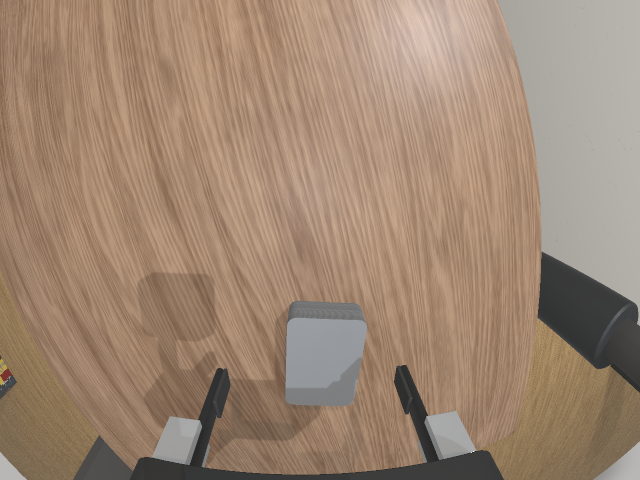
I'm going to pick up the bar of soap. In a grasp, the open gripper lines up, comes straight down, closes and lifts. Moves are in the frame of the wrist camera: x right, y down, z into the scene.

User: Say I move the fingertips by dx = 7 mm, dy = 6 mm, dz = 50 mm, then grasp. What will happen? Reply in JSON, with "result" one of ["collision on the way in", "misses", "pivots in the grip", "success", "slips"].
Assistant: {"result": "success"}
